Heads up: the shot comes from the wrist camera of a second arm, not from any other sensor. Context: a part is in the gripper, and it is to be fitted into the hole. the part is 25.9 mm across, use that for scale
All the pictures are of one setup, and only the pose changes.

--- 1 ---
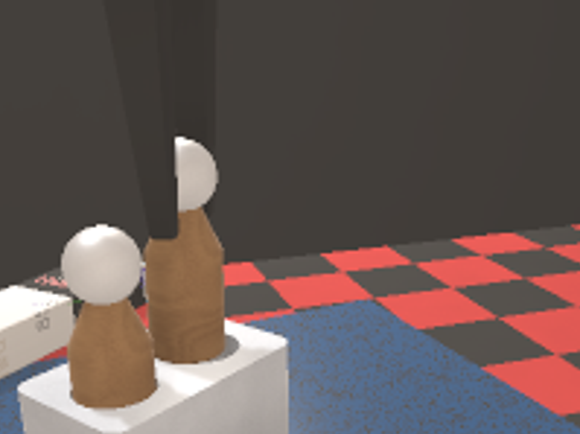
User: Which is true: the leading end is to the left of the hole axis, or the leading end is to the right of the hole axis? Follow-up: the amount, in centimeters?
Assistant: Left, 0.45 cm
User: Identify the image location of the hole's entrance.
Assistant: (200, 346)
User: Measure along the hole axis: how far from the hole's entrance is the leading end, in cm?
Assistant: 0.04 cm

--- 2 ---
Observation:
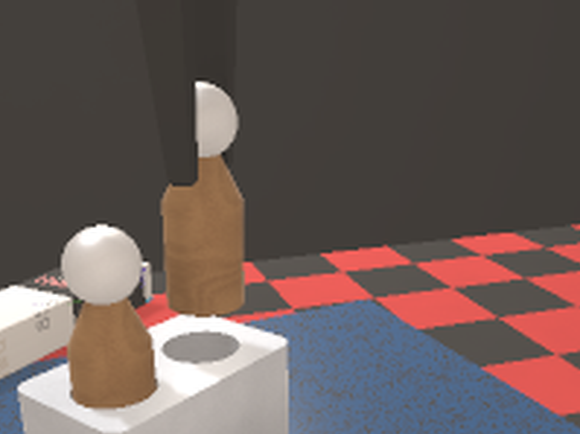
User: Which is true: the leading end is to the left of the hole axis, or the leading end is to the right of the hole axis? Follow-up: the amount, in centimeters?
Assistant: Right, 0.25 cm
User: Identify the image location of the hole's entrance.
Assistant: (200, 346)
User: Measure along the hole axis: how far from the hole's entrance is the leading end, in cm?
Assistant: 1.75 cm

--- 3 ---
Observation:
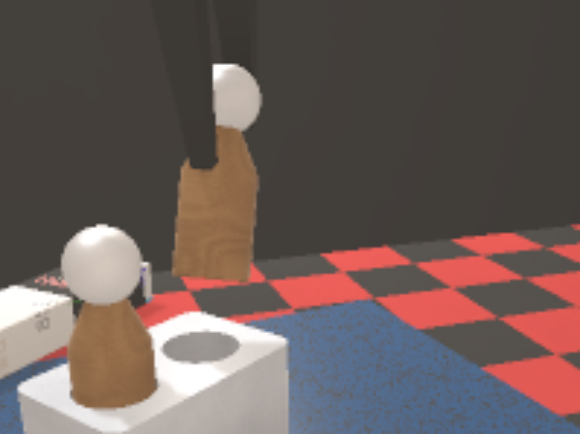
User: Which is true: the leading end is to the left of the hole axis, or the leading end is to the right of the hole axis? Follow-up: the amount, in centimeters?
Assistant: Right, 0.46 cm
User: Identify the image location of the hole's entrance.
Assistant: (200, 346)
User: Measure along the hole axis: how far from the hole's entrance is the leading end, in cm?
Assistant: 2.53 cm

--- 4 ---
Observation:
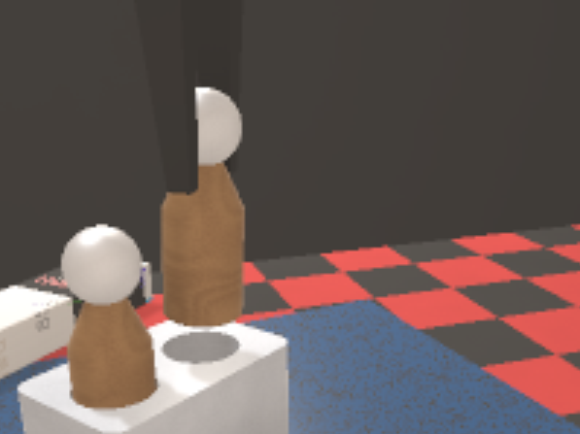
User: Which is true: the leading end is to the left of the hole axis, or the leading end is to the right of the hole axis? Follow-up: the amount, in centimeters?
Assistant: Right, 0.14 cm
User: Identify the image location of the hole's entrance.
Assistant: (200, 346)
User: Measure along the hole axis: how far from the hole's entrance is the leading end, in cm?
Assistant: 1.68 cm

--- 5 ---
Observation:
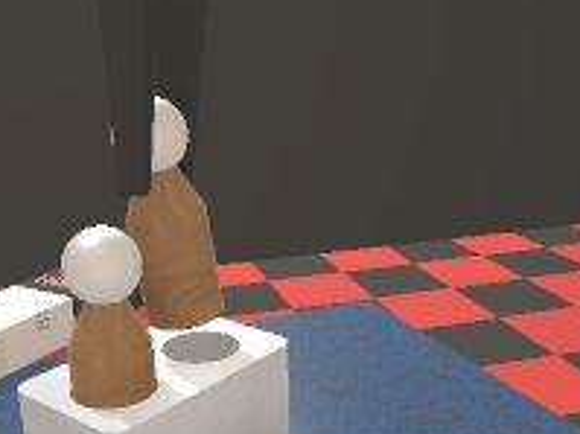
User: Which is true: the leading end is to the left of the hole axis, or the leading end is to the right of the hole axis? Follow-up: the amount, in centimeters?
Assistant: Left, 0.42 cm
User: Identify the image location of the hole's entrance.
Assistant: (200, 346)
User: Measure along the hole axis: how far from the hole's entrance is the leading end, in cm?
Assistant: 1.47 cm

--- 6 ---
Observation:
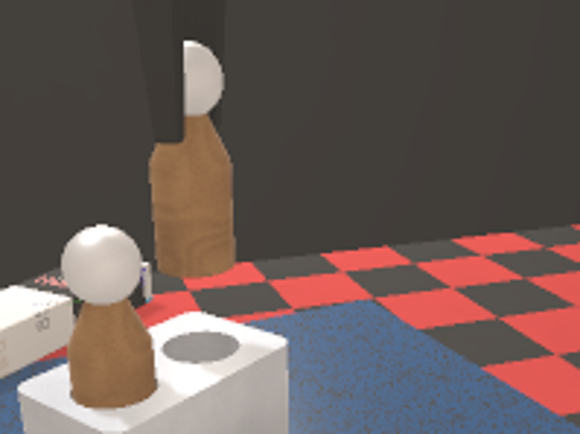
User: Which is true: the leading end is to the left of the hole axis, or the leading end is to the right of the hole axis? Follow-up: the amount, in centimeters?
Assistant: 0.00 cm
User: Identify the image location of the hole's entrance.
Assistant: (200, 346)
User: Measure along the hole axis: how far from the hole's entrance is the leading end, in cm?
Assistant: 2.96 cm

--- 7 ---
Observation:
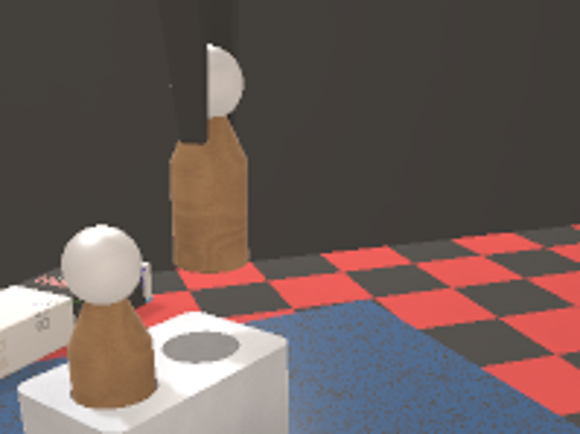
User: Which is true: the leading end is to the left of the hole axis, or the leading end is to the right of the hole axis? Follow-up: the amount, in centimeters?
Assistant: Right, 0.52 cm
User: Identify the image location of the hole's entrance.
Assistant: (200, 346)
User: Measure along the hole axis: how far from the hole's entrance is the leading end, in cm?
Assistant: 2.76 cm

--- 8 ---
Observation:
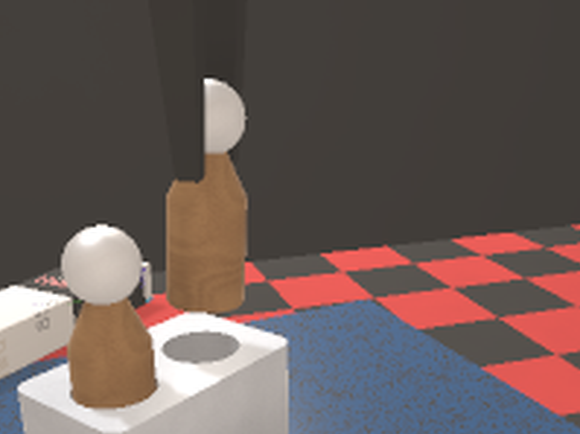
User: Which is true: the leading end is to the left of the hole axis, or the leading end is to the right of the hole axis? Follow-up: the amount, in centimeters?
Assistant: Right, 0.24 cm
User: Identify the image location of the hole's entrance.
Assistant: (200, 346)
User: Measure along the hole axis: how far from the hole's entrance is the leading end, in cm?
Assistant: 1.84 cm
